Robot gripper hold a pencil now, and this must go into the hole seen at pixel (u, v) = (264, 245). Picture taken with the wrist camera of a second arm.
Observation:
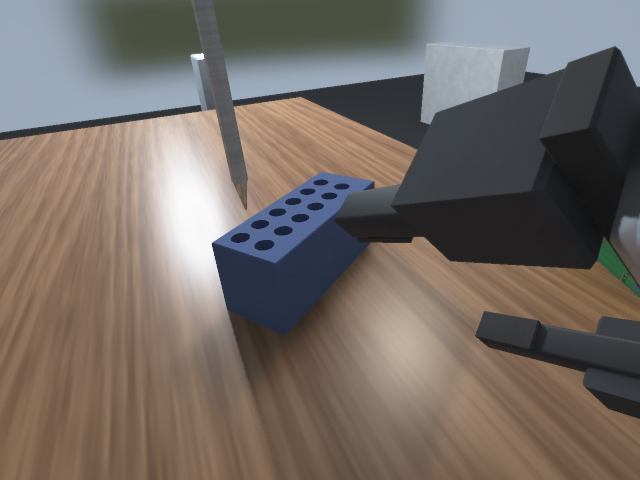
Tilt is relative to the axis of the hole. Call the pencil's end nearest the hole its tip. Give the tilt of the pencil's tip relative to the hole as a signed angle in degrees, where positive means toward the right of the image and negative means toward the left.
+2°

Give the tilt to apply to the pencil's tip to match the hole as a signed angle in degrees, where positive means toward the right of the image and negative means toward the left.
-2°

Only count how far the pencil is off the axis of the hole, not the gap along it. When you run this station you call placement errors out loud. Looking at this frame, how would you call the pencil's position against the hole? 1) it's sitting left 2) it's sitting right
1
